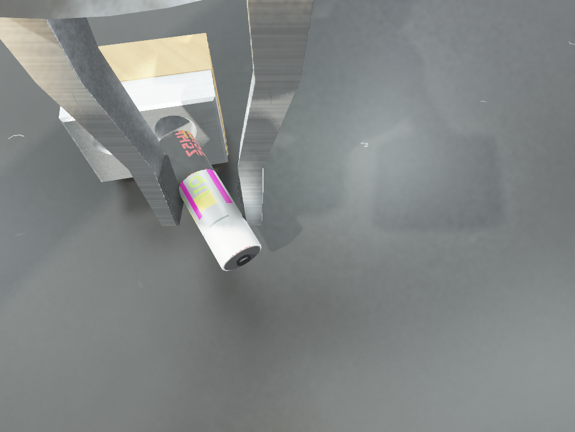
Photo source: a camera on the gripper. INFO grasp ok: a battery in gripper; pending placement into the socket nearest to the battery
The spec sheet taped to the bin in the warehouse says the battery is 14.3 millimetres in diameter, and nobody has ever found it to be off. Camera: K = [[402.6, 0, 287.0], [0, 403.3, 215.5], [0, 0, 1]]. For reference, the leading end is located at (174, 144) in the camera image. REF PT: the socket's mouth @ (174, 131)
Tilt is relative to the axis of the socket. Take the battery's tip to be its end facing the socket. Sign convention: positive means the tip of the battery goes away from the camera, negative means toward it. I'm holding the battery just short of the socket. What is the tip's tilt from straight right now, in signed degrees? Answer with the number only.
-3

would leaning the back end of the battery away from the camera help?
no

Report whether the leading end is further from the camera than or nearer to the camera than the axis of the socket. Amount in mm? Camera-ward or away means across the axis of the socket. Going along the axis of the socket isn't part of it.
nearer, 7.7 mm

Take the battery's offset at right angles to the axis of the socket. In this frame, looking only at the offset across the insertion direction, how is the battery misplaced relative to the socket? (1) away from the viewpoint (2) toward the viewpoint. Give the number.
2

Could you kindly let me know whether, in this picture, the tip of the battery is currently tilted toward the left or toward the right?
The tip is tilted toward the left.

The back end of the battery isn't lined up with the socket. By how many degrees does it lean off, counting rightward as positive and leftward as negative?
+21°
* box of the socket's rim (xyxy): [154, 117, 194, 144]
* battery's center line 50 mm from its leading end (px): (242, 258)
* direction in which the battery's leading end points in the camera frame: [-0.52, -0.78, 0.34]
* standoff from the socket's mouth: 13.8 mm
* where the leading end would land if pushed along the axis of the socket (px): (172, 116)
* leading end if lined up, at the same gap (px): (176, 158)
